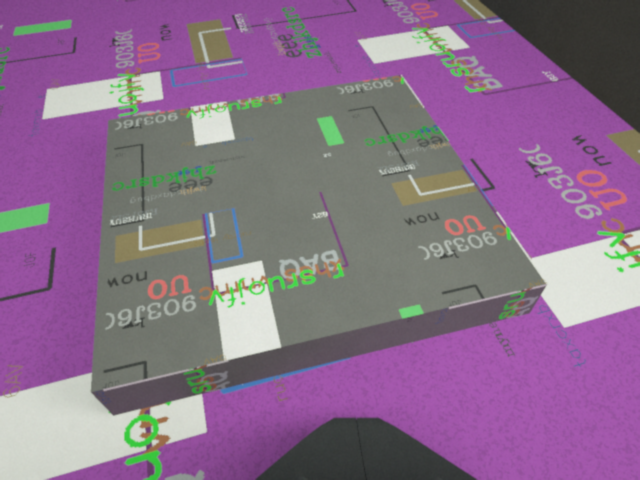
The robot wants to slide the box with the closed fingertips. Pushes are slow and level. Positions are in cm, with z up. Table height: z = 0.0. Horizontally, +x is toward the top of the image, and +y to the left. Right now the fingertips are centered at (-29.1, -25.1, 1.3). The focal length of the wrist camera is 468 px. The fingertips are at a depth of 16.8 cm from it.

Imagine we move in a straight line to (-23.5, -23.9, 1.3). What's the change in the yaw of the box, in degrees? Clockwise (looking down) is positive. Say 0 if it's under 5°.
0

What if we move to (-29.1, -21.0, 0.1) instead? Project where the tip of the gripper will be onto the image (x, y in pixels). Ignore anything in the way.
(244, 433)
